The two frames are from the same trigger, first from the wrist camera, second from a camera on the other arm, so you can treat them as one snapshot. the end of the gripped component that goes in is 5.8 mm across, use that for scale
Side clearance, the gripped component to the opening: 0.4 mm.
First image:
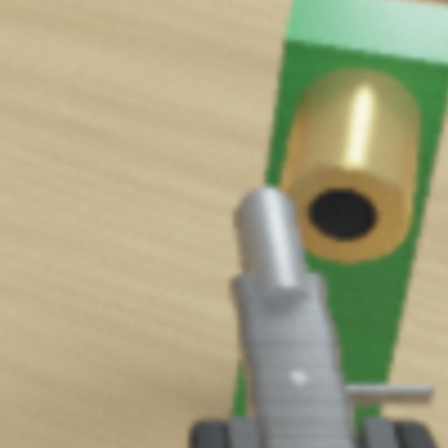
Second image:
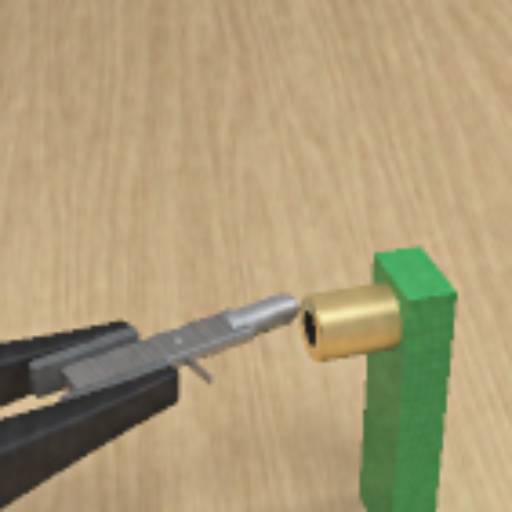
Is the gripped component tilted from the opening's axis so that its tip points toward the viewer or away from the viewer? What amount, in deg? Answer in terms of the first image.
Toward, 1 degree
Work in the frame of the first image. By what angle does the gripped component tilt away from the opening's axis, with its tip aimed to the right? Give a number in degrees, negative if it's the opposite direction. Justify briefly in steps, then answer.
Tip at (261, 203)
20 mm back along its center line: (290, 357)
If it were straight, that would be at (231, 348)
The difference has a component of 59.4 px to the right
At about 11.76 px/mm, that's 59.4 / 11.76 = 5.1 mm
Its rear end leans asin(5.1 / 20) = 15° that way, so its tip points to the left
Answer: -15
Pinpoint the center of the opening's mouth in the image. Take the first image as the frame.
(342, 214)
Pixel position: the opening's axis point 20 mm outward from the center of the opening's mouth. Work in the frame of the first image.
(319, 362)
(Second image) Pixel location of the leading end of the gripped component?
(292, 305)
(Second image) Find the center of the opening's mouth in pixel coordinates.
(310, 329)
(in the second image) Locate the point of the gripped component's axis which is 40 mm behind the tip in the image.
(95, 377)
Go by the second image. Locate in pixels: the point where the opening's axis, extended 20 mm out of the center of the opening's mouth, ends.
(202, 348)
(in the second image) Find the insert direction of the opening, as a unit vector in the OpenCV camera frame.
[0.92, -0.16, 0.35]
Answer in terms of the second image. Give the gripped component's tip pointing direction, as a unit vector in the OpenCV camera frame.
[0.80, -0.30, 0.53]
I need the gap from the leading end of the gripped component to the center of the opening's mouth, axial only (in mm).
0.7 mm
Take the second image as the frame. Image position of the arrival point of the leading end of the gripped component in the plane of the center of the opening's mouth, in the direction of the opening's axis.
(296, 305)
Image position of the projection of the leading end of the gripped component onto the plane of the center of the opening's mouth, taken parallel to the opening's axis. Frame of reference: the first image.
(262, 198)
